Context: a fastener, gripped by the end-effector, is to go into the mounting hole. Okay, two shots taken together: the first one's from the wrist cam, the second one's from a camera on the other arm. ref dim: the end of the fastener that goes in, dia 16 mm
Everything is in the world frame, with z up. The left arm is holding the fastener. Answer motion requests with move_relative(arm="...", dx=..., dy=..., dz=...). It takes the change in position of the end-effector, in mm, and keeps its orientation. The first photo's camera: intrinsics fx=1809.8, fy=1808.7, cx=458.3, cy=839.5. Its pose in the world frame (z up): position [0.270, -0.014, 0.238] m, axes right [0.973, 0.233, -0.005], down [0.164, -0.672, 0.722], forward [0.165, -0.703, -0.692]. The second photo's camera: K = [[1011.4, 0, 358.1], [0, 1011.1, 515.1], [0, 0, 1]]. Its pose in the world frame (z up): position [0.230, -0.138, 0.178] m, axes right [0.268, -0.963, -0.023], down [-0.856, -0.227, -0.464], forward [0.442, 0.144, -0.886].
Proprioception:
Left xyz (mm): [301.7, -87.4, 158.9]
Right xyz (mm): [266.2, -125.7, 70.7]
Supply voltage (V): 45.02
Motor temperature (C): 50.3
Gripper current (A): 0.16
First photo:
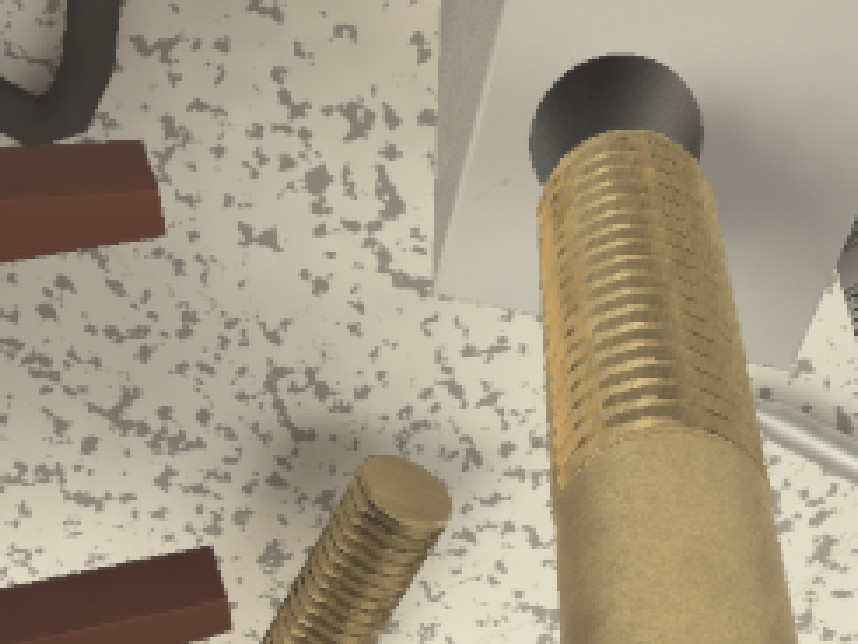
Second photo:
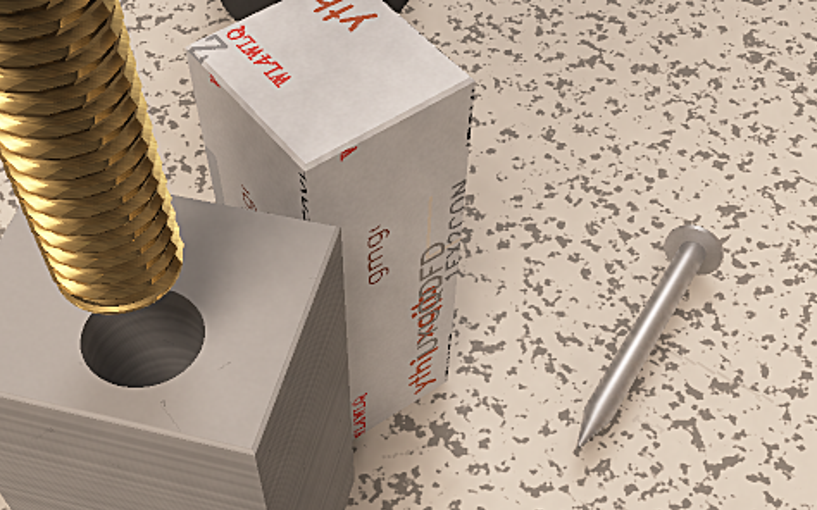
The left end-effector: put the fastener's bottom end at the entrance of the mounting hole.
move_relative(arm="left", dx=0.0, dy=0.1, dz=-13.5)
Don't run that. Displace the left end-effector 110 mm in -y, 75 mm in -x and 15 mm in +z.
move_relative(arm="left", dx=-75.0, dy=-110.0, dz=15.0)
